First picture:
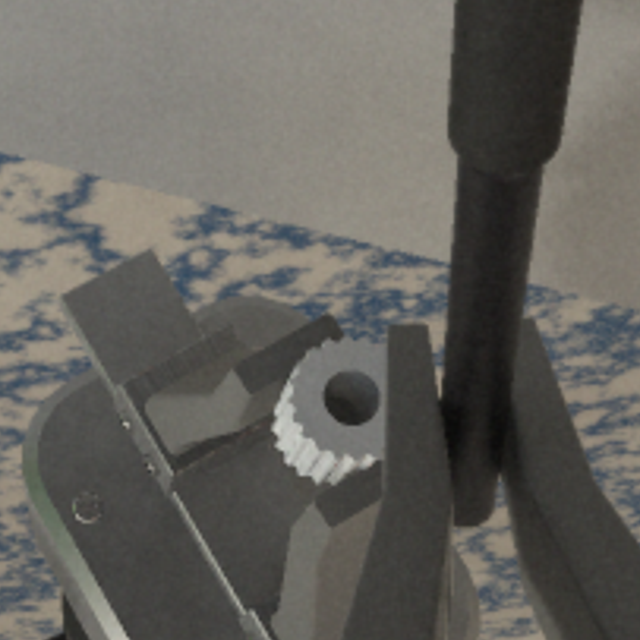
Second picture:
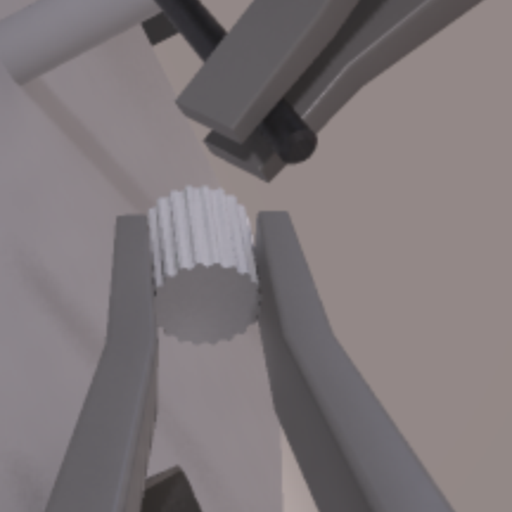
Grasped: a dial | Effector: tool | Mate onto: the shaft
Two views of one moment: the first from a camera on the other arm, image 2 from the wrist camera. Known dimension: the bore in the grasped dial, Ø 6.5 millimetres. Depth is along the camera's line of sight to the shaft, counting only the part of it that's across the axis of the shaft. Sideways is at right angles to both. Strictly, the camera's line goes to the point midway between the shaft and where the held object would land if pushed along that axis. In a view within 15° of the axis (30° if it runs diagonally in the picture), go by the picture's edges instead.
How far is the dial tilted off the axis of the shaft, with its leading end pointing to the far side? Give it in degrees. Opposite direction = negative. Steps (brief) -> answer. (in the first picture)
Leading end at (351, 397)
10 mm back along its center line: (338, 417)
If it were straight, that would be at (352, 438)
The difference has a component of 19.1 px to the far side
At about 7.57 px/mm, that's 19.1 / 7.57 = 2.5 mm
Its rear end leans asin(2.5 / 10) = 14° that way, so its leading end points to the near side
=> -14
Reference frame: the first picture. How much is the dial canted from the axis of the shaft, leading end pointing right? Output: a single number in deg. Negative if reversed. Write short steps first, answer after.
Leading end at (351, 397)
10 mm back along its center line: (338, 417)
If it were straight, that would be at (352, 438)
The difference has a component of 15.7 px left
At about 8.51 px/mm, that's 15.7 / 8.51 = 1.8 mm
Its rear end leans asin(1.8 / 10) = 10° that way, so its leading end points right
=> 10
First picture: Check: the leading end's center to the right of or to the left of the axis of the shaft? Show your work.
Leading end at (351, 397), shaft at (463, 504)
Gap along the axis ≈ 10.0 mm
Pushed straight on, it lands at (350, 352)
Its miss has a component of 118.3 px left
Scale that way ≈ 9.68 px/mm
Offset = 118.3 / 9.68 = 12.2 mm
=> Left
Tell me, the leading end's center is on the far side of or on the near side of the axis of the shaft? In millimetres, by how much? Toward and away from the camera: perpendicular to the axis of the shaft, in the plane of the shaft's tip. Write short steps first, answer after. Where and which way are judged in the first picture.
The first picture: leading end at (351, 397), shaft at (463, 504)
The second picture: leading end at (195, 226), shaft at (301, 151)
Let g be the gap along the axis, d the offset away from the first picture's camera, and s the offset to the right in the first picture
s ≈ -12.2 mm
In the first picture it looks -10.2 mm out along the axis: 0.43 g - 0.9 d - 0.08 s = -10.2
In the second picture it looks -0.9 mm out along the axis: 0.72 g + 0.02 d + 0.69 s = -0.9
Solving: g = 10.0 mm, d = 17.2 mm
=> Far side, 17.2 mm
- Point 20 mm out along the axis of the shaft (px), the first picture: (455, 582)
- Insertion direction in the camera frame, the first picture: [-0.07, -0.56, -0.82]
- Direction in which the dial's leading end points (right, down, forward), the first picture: [0.09, -0.32, -0.94]
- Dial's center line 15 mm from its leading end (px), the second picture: (206, 303)
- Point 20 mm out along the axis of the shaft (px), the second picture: (371, 234)
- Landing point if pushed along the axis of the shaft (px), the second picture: (167, 184)
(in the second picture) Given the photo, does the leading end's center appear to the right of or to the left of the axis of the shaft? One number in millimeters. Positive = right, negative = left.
-18.2
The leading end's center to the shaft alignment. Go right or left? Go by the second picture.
Right
